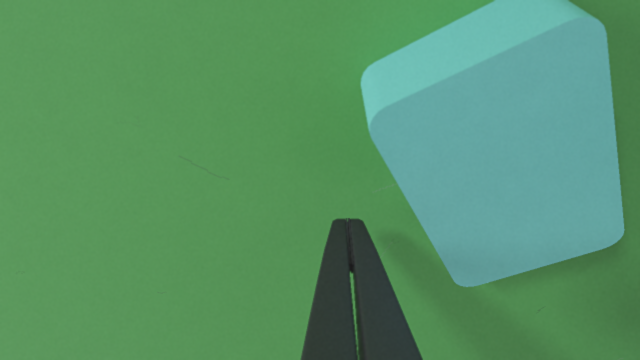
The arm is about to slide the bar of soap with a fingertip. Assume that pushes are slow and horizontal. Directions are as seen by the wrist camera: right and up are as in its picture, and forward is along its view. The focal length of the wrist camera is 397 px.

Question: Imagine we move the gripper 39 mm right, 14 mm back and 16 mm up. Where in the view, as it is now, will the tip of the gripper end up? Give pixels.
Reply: (483, 171)

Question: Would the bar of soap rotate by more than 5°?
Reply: No

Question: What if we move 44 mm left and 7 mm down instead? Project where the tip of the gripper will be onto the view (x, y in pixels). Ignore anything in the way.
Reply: (213, 244)

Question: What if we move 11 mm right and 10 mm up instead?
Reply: (380, 191)

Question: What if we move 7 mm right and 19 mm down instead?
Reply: (367, 281)

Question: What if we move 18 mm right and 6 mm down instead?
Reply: (402, 239)

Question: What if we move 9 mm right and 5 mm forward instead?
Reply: (373, 221)

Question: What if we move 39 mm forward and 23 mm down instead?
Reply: (341, 267)
